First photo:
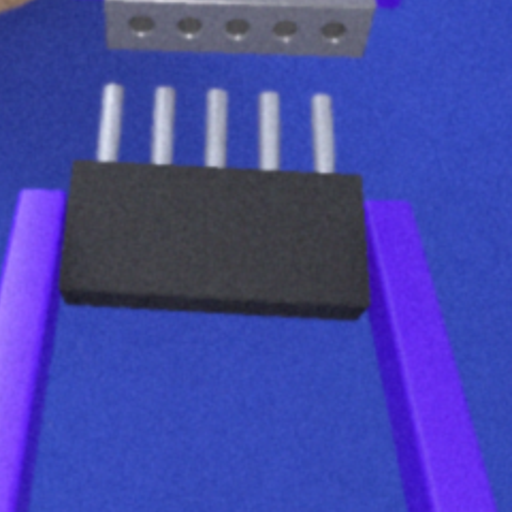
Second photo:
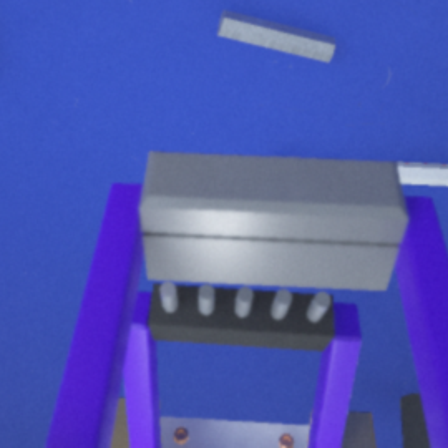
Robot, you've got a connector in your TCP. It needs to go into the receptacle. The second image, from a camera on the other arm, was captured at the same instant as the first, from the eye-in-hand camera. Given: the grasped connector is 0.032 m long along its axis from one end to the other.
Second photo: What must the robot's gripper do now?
Swing the connector's tail end 2° to the right and 16° nearer to the camera, pivoting on its leading end. Shift the connector 4 mm to the right. Then guide it straight in.
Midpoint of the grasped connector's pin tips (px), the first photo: [217, 94]
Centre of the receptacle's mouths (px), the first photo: [237, 29]
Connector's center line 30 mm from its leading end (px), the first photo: [212, 293]
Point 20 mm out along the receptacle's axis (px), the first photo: [242, 122]
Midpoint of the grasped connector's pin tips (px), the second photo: [245, 294]
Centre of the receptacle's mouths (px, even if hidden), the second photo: [266, 257]
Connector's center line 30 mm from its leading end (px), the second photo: [239, 324]
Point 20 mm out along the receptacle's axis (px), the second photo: [261, 309]
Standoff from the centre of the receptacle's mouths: 14 mm
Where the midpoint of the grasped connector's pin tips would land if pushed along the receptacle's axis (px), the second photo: [247, 255]
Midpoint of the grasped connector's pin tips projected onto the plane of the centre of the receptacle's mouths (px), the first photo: [215, 29]

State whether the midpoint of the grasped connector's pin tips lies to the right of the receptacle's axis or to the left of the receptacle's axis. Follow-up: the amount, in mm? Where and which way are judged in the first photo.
Left, 4 mm
